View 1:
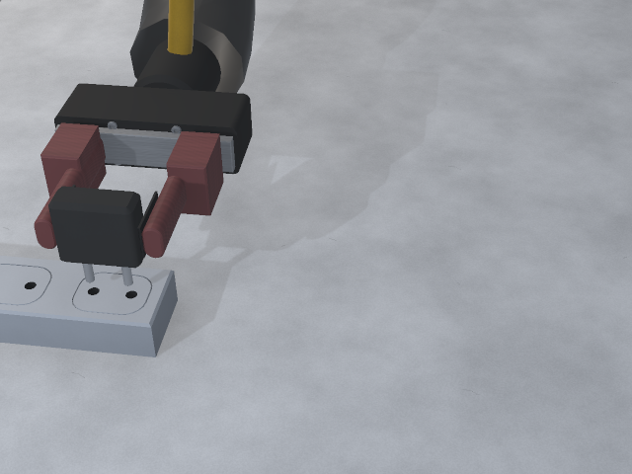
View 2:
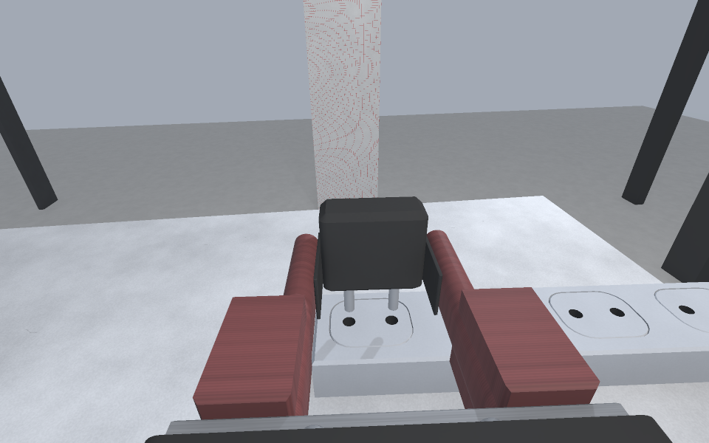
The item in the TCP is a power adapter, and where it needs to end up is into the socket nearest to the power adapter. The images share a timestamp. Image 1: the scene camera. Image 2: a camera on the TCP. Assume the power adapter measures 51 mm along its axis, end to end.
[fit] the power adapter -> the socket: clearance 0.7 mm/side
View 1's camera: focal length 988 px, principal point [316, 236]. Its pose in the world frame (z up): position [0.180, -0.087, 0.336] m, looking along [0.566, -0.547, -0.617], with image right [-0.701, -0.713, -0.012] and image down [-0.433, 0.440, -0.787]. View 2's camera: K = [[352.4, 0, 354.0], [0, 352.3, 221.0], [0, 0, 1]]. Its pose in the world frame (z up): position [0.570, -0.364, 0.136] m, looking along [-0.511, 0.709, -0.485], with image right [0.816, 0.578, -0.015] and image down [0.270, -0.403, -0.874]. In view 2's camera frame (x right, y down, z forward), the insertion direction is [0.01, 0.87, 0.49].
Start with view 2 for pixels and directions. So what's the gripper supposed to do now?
It's lined up and straight, so guide it straight in.

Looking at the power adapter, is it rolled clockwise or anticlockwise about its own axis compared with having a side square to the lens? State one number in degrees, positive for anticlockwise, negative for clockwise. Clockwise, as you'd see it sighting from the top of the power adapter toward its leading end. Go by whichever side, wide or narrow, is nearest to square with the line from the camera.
4.7

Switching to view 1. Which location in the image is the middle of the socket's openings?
[112, 293]

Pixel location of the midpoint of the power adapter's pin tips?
[109, 282]

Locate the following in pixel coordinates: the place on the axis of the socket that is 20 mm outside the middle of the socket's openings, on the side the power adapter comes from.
[106, 261]

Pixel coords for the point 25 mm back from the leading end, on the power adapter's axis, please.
[102, 241]

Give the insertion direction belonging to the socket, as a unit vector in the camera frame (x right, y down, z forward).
[0.01, 0.79, 0.62]

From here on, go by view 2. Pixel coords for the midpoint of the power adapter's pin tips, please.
[371, 308]

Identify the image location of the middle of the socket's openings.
[370, 320]

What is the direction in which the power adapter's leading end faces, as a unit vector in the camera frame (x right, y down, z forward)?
[0.01, 0.87, 0.49]

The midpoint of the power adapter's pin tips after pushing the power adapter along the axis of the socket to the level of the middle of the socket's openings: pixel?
[371, 320]

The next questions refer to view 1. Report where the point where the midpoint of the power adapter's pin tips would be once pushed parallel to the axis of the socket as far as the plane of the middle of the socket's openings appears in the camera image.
[111, 293]
